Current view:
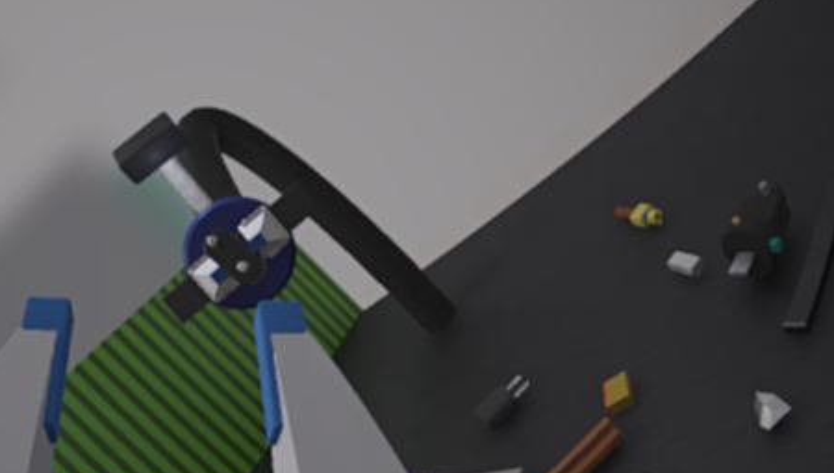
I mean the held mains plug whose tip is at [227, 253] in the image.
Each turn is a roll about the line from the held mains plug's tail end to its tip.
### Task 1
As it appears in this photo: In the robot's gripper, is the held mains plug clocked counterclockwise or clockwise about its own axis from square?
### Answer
counterclockwise
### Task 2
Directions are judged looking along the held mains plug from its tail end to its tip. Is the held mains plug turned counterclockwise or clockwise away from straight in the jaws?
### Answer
clockwise
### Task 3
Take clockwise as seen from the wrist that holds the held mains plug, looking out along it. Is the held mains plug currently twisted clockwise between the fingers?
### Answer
yes
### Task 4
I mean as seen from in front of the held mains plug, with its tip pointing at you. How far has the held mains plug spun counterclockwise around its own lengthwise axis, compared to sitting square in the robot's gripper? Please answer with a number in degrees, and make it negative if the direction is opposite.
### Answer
+9
